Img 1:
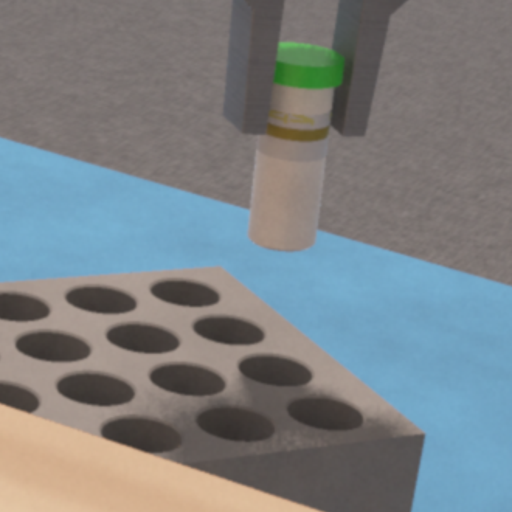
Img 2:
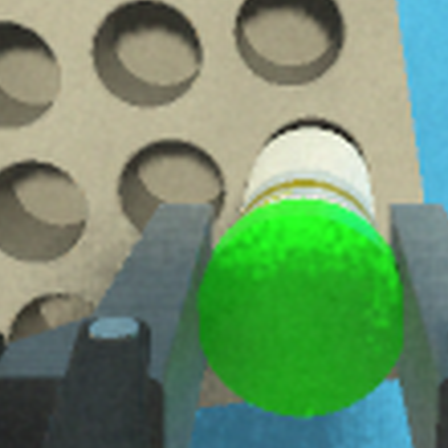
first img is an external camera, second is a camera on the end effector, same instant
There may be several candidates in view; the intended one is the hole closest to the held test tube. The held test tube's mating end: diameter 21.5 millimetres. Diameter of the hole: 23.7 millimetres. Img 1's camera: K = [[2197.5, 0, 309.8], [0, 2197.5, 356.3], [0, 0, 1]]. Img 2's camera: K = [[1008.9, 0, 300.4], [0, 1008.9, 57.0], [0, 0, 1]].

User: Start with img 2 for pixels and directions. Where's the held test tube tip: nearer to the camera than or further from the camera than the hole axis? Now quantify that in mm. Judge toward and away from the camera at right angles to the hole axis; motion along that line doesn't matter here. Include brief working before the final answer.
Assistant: Img 2: tip at (309,185), hole at (311,172)
Img 1: tip at (281,240), hole at (275,369)
Let g be the gap along the axis, d the offset away from img 2's camera, and s the offset to the right in img 2
s ≈ -0.4 mm
In img 2 it looks 2.4 mm out along the axis: 0.28 g + 0.96 d = 2.4
In img 1 it looks 40.0 mm out along the axis: 0.92 g - 0.36 d + 0.18 s = 40.0
Solving: g = 40.0 mm, d = -9.2 mm
So: 9.2 mm nearer

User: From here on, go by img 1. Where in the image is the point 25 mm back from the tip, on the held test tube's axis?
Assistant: (289,164)

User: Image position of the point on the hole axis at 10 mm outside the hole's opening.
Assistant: (280,340)

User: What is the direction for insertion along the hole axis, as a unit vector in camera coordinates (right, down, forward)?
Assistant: [-0.15, 0.91, 0.39]

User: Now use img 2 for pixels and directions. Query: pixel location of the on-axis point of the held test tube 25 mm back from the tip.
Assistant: (306,228)

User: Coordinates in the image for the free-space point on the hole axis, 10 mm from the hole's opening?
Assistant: (311,185)

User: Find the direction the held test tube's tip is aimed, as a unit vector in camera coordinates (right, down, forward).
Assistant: [0.03, -0.14, 0.99]

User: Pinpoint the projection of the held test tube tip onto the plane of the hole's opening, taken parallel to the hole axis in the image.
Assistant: (308,132)

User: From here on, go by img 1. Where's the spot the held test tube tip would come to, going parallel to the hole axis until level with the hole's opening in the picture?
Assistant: (263,357)
